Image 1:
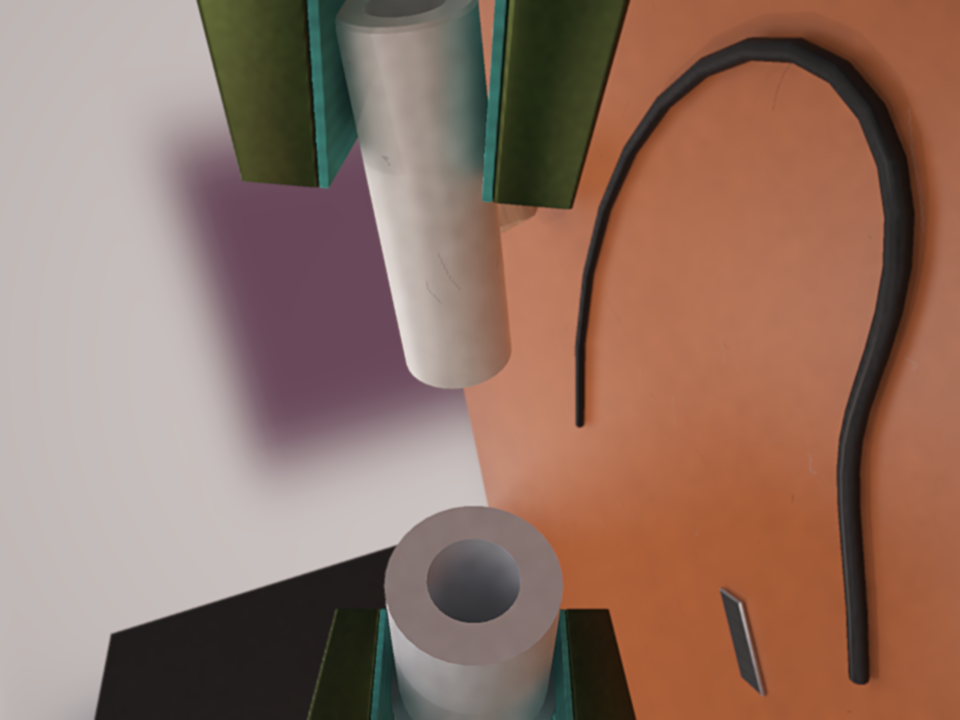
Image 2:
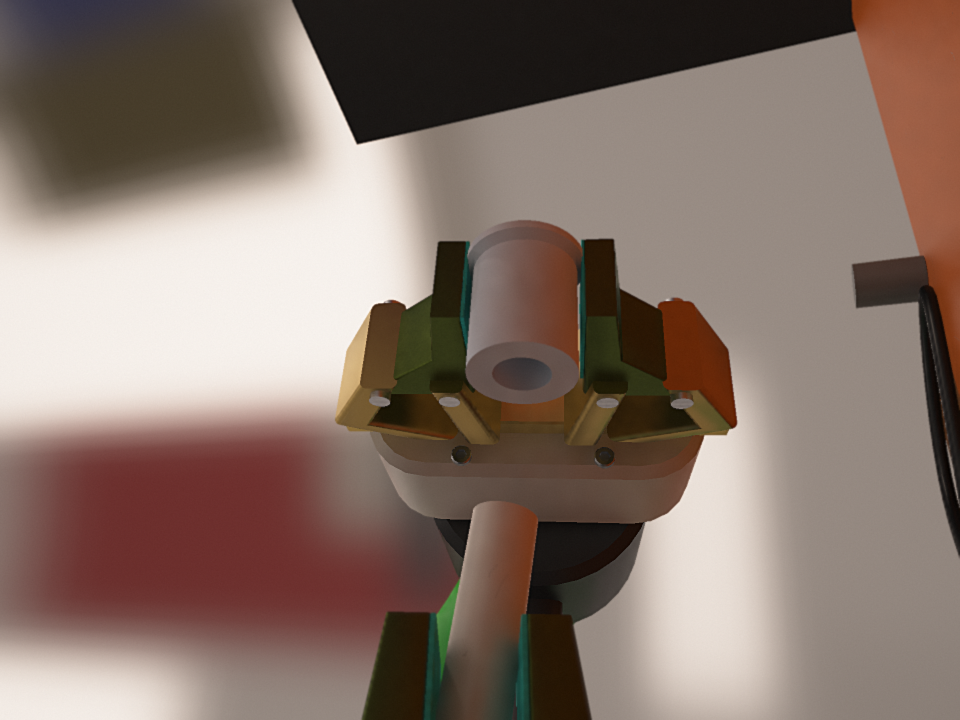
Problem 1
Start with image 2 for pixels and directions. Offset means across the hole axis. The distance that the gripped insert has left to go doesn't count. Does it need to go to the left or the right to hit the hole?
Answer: right
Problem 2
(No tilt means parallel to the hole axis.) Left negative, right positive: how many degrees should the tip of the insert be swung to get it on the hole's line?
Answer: -6.2°
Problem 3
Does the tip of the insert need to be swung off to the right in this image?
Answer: No.
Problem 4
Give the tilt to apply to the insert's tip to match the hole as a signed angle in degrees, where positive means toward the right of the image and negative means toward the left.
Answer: -6.2°
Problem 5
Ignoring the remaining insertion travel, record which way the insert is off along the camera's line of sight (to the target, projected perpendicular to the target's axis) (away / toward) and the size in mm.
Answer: Toward, 6.0 mm
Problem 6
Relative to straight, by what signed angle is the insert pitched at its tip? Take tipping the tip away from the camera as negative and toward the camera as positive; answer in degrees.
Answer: -2.1°
